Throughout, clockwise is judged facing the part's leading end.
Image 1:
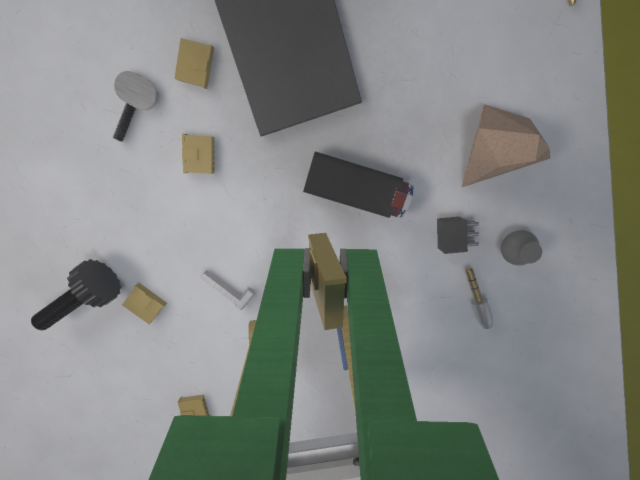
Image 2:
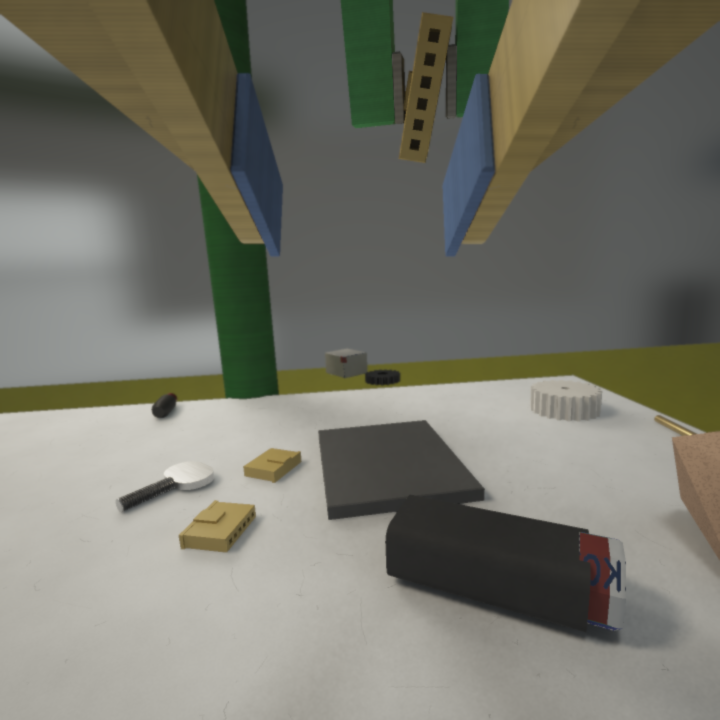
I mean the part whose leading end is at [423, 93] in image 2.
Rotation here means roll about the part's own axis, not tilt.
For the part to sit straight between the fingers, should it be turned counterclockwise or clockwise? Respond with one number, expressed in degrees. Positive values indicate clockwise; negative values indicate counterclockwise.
-13
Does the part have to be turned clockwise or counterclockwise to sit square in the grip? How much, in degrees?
Counterclockwise, 13 degrees
